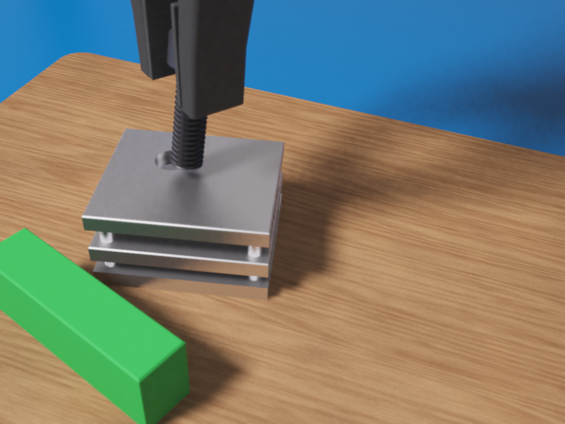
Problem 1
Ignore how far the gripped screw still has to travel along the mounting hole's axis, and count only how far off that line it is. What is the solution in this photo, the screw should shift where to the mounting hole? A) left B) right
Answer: A

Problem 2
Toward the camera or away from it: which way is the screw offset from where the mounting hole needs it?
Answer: Toward

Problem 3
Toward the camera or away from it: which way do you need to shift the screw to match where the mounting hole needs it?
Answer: Away

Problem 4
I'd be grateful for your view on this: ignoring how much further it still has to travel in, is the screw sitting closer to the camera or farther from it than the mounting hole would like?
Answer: closer

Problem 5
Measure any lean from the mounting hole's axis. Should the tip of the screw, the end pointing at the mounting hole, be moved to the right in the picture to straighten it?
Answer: Yes

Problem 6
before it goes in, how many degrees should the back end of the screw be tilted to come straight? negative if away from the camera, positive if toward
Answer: +8.1°
